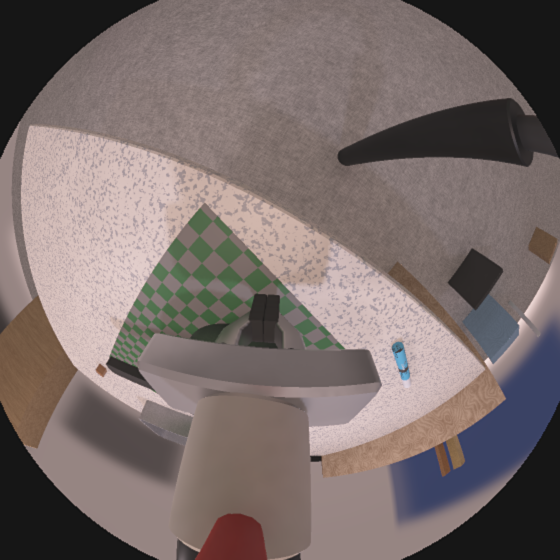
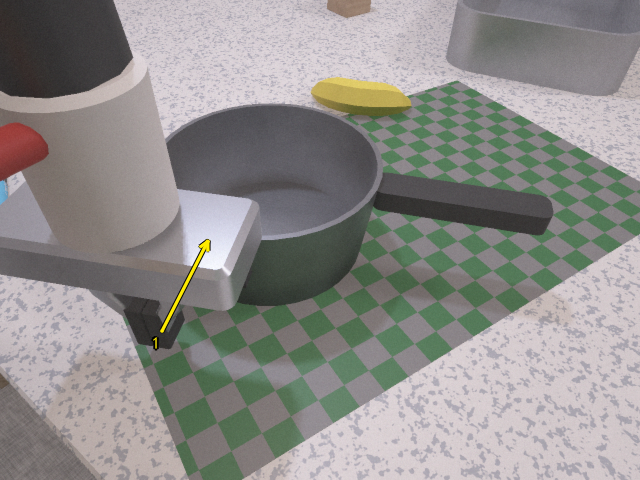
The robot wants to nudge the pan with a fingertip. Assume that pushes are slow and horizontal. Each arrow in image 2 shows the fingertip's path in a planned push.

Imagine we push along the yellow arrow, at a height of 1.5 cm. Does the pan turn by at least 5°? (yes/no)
yes

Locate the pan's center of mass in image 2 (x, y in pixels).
(278, 211)
